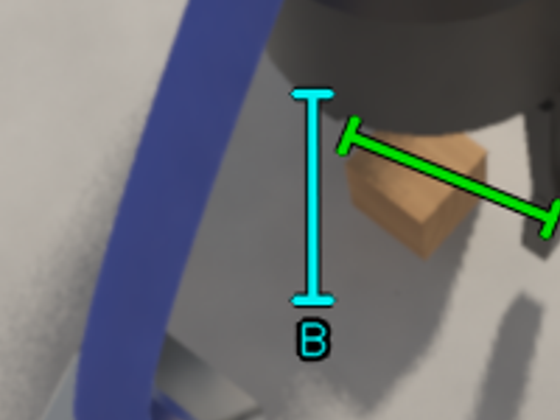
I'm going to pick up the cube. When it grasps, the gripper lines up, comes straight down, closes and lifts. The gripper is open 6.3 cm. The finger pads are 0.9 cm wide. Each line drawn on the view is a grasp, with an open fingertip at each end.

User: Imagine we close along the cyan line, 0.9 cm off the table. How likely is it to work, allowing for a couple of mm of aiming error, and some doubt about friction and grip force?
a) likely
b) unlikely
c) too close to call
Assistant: b
